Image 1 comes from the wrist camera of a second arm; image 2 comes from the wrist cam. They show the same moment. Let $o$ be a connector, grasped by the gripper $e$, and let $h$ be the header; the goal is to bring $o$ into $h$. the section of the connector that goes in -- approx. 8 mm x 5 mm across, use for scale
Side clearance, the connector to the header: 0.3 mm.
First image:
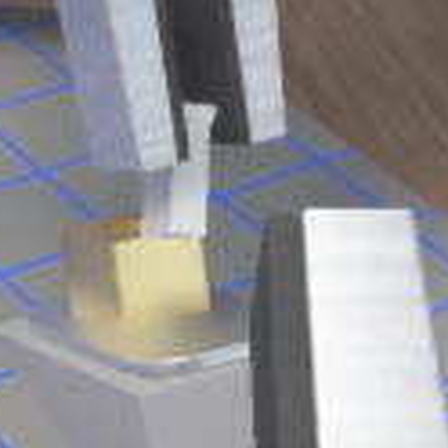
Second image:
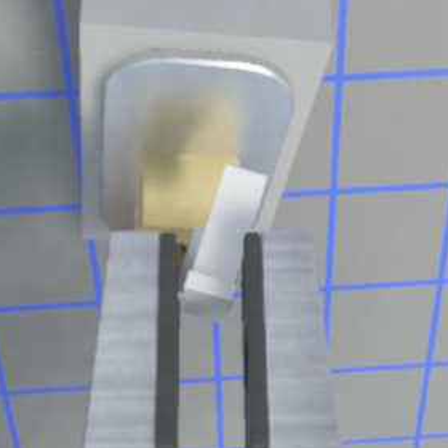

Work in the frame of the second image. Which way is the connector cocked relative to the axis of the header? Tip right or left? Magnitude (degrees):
16.8° right

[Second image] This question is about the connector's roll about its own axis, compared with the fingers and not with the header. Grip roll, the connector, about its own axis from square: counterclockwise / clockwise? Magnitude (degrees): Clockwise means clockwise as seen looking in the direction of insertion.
3.5° clockwise

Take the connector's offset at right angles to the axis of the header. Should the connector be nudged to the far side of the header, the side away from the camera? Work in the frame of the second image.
Yes

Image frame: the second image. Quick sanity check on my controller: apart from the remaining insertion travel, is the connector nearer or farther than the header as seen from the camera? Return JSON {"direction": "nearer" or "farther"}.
{"direction": "nearer"}

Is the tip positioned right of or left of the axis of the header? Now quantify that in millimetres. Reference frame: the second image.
8.0 mm right

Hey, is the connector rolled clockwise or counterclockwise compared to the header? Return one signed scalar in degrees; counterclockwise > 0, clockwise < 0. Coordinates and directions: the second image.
2.3

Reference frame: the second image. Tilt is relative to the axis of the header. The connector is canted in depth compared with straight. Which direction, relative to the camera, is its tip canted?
Toward the camera

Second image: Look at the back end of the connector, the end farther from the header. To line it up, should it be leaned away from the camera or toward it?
Toward it
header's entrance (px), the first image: (128, 226)
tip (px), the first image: (173, 236)
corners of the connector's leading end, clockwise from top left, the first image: (141, 236), (170, 234), (205, 236), (175, 238)
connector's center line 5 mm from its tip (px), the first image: (174, 197)
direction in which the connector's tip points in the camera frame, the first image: [-0.03, 1.00, -0.02]
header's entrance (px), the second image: (184, 257)
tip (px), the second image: (244, 182)
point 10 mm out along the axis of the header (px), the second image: (184, 319)
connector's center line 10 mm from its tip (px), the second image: (221, 256)
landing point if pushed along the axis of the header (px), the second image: (243, 163)
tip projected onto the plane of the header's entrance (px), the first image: (176, 258)
